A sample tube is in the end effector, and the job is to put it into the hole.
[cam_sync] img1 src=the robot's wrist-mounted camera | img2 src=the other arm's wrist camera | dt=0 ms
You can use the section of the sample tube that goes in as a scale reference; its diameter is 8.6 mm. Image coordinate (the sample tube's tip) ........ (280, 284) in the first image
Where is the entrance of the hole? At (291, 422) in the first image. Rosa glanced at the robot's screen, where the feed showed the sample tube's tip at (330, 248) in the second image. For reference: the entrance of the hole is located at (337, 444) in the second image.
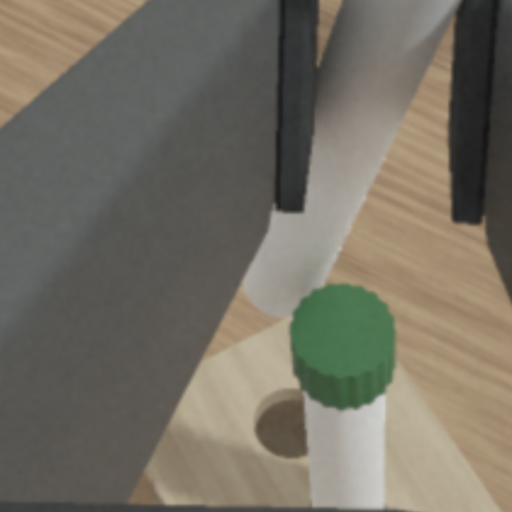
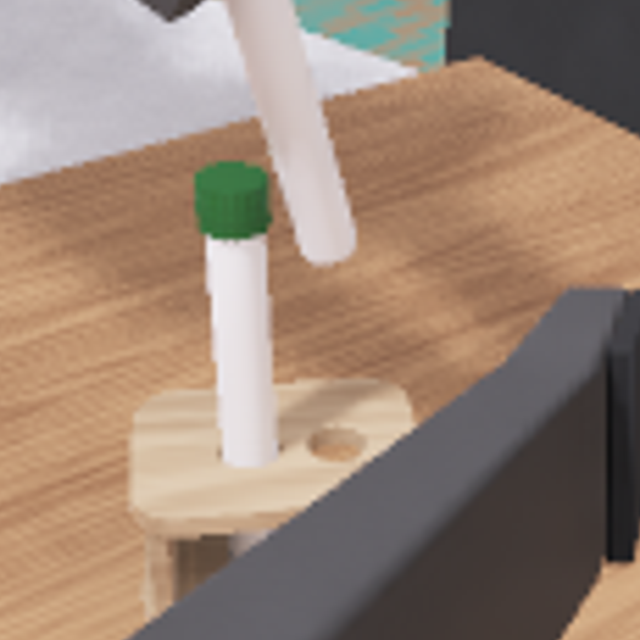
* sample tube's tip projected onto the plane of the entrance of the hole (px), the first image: (291, 423)
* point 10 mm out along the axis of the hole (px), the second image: (335, 393)
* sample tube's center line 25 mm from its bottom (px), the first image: (317, 194)
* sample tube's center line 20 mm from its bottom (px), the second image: (297, 136)
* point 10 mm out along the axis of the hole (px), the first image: (288, 388)
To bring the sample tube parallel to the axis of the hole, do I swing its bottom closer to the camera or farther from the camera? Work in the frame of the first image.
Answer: closer
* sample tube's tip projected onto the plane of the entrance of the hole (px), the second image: (336, 444)
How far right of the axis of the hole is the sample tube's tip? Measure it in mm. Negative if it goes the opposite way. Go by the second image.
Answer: 0
